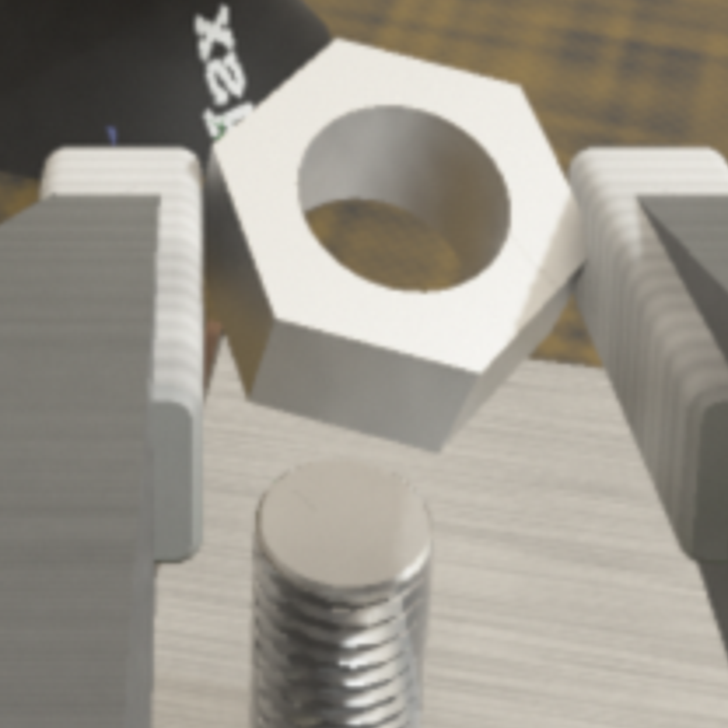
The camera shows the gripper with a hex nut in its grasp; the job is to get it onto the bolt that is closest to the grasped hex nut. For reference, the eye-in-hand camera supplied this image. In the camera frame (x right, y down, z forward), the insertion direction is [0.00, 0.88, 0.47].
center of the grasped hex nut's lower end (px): [368, 286]
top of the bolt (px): [344, 520]
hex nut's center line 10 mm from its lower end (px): [403, 197]
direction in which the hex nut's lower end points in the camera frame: [-0.13, 0.65, 0.75]
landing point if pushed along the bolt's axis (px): [356, 516]
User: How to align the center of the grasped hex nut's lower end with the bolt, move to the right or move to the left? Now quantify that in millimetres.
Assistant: left, 0.7 mm
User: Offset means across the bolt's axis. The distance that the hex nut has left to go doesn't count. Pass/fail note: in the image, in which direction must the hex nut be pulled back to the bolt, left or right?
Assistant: Left
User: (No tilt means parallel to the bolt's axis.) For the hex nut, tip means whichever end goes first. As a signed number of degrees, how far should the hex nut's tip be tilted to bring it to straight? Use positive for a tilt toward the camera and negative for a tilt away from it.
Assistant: +20°
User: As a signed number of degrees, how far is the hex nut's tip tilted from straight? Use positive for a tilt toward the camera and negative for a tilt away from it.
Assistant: -20°
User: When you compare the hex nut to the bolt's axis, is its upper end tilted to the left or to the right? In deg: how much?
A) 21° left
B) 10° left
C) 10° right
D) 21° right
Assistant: C
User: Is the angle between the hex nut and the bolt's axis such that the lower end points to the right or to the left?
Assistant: left
